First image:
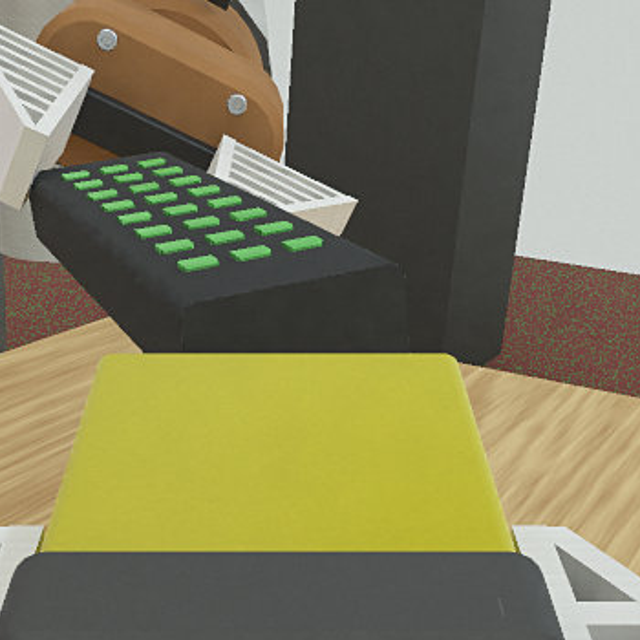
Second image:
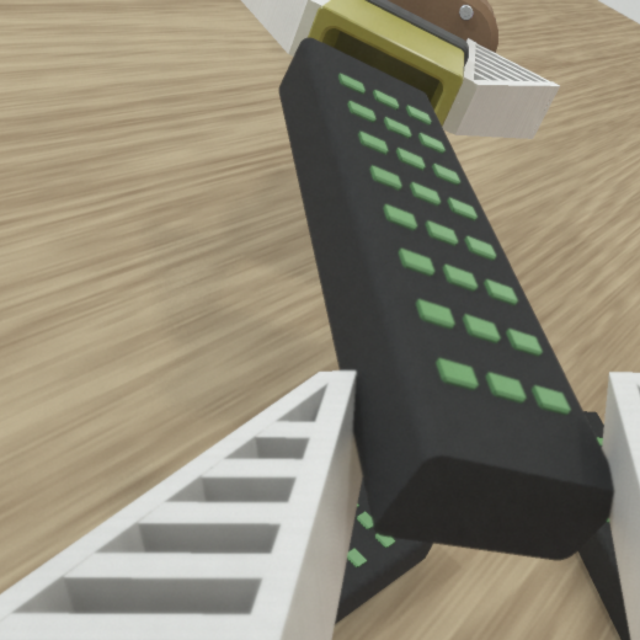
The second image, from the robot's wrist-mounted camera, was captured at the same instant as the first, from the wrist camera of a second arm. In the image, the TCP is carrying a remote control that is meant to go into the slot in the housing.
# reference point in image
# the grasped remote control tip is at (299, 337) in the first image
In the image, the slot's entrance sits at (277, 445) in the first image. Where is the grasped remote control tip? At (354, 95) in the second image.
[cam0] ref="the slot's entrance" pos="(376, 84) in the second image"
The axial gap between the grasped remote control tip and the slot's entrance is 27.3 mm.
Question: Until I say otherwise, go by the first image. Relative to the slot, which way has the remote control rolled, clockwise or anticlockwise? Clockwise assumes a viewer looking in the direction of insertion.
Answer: Clockwise

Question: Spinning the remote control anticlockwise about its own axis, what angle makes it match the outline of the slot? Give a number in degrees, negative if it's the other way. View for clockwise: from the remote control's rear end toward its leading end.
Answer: +5

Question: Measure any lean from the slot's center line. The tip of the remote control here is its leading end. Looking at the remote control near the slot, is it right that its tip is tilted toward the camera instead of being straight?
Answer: Yes

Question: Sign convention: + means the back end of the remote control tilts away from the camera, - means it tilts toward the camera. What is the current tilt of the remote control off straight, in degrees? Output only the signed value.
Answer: +7

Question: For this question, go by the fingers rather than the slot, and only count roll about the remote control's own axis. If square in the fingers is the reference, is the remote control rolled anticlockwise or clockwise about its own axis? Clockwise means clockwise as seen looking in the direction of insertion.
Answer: Clockwise
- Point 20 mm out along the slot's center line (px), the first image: (277, 371)
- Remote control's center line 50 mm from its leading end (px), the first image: (191, 260)
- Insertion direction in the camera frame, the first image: [0.00, 0.52, -0.85]
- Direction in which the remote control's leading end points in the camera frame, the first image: [0.34, 0.39, -0.86]
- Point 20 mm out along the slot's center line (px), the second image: (367, 100)
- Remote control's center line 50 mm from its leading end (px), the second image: (400, 219)
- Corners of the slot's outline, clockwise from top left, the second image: (328, 24), (446, 84), (421, 139), (305, 84)
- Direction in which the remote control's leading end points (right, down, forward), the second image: [-0.27, -0.66, 0.70]
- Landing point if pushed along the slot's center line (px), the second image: (368, 73)
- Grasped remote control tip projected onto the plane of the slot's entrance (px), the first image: (302, 433)

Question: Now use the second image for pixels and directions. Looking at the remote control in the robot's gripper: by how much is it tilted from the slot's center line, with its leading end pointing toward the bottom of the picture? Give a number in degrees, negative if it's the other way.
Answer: -15

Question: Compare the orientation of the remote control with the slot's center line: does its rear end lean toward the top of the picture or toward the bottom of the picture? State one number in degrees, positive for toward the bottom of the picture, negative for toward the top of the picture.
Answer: +15
